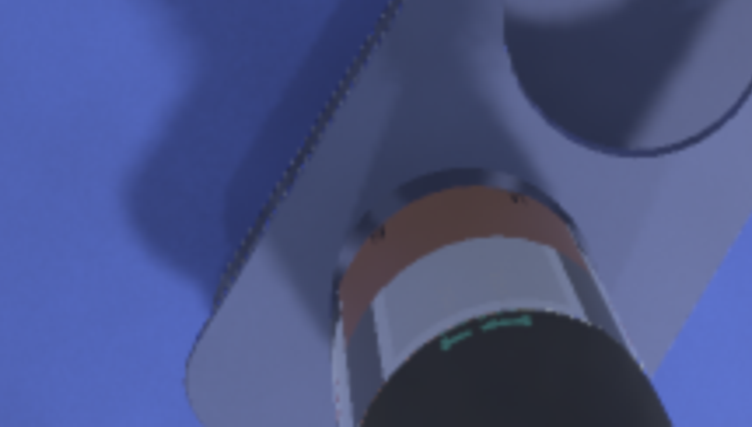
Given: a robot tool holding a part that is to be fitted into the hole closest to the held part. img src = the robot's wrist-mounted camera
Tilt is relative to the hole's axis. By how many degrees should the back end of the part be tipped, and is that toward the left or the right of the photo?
10.0°, toward the left.
